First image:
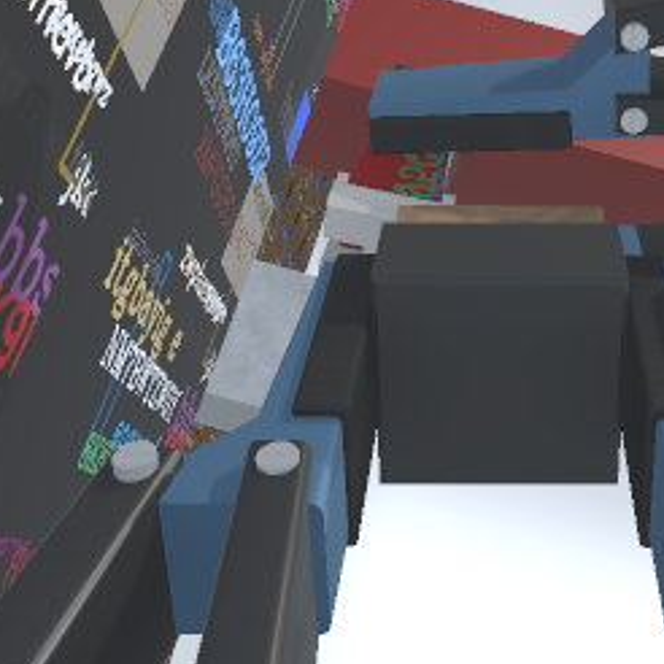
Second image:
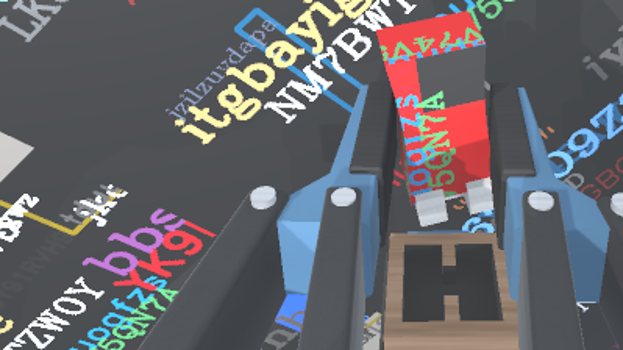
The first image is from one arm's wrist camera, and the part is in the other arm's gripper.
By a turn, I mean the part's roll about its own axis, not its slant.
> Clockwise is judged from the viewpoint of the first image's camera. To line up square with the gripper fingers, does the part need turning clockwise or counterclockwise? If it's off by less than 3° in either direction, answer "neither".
counterclockwise

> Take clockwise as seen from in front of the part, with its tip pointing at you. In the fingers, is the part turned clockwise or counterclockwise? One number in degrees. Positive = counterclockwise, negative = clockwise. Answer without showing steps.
-13
